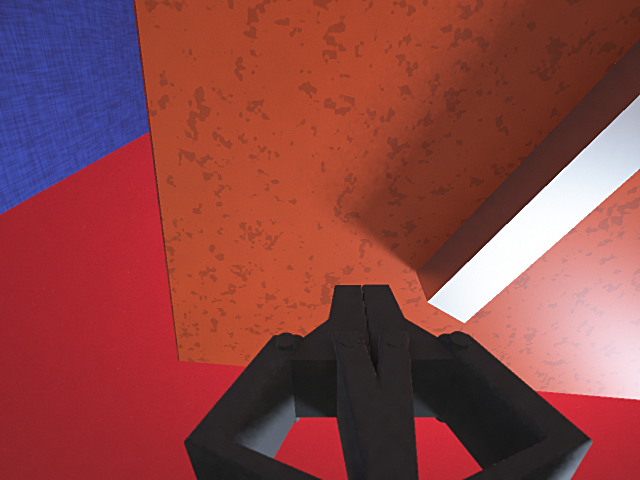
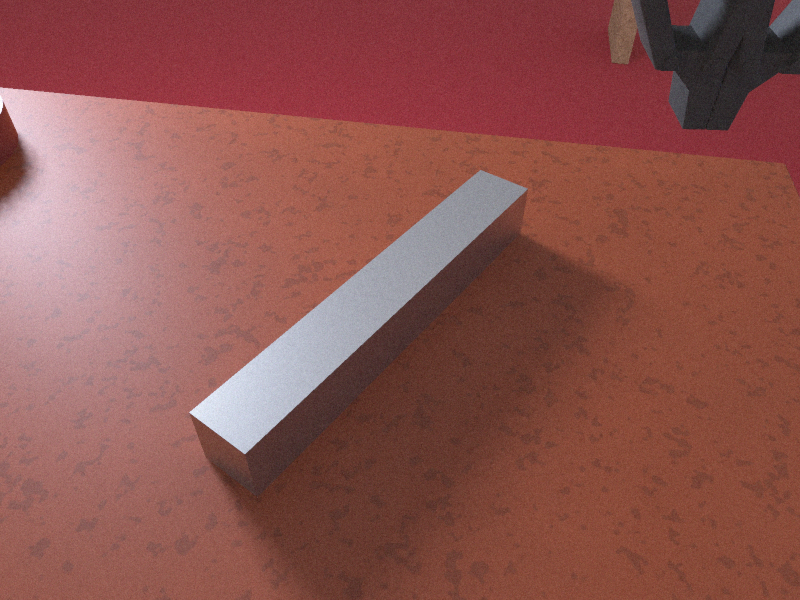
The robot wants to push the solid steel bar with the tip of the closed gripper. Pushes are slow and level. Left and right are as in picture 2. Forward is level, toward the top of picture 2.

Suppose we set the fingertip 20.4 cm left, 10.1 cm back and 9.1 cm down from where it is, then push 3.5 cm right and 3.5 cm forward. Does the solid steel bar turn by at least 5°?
No
